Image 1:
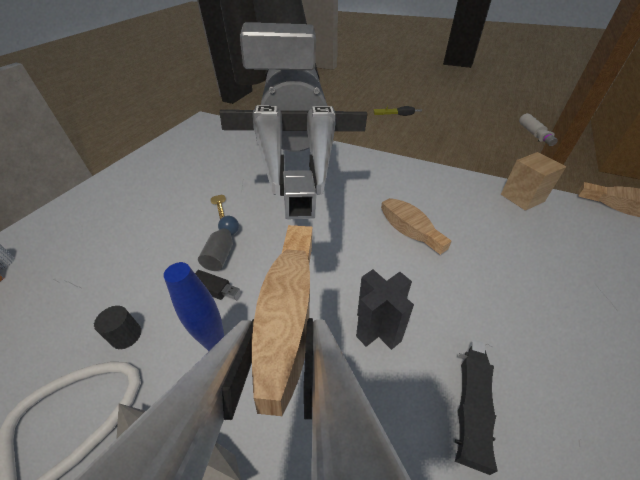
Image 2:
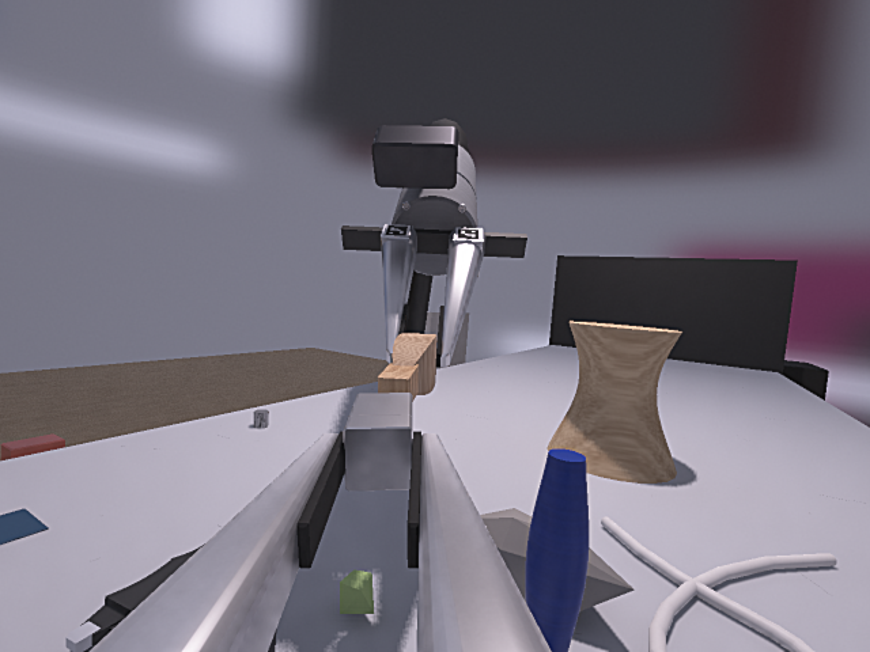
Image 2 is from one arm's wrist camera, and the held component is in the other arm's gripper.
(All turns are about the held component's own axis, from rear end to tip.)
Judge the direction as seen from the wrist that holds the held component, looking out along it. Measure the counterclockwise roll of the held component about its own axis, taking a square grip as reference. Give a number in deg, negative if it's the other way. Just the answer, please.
-1.8
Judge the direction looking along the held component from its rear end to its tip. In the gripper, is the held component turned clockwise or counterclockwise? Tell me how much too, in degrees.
Clockwise, 1.8°
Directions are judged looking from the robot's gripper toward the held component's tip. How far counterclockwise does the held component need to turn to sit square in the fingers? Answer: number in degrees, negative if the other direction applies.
1.8
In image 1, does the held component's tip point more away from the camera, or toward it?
Away
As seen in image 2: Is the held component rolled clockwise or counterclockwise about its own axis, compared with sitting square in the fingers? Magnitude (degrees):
Counterclockwise, 1.8°
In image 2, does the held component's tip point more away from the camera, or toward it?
Toward
